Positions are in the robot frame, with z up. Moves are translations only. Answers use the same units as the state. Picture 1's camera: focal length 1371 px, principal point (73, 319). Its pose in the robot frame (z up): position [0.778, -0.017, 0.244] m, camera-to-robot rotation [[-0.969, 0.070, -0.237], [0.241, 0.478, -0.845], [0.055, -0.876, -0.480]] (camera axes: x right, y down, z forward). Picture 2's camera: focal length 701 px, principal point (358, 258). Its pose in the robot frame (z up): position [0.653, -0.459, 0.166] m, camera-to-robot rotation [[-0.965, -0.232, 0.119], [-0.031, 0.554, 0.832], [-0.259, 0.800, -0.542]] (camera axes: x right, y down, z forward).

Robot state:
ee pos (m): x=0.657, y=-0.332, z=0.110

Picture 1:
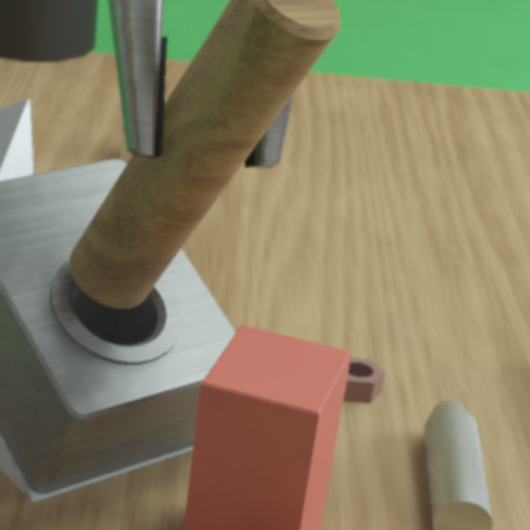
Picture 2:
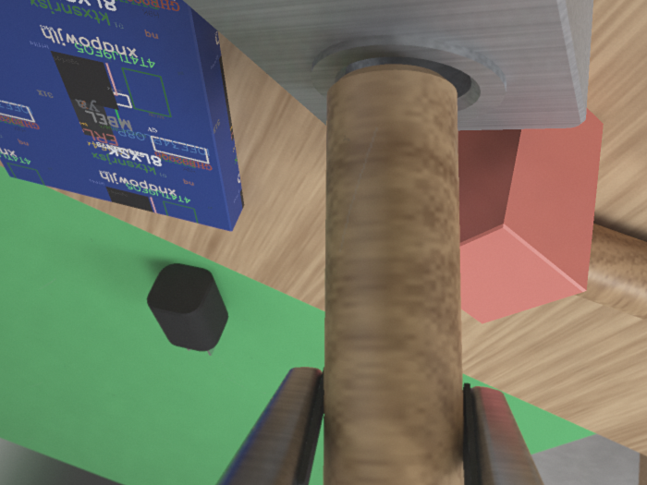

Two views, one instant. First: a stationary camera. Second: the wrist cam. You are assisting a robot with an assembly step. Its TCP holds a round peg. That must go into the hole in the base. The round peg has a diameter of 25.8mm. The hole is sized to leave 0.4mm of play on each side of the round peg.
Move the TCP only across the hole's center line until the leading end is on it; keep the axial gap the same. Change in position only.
x=-0.003, y=0.007, z=-0.004
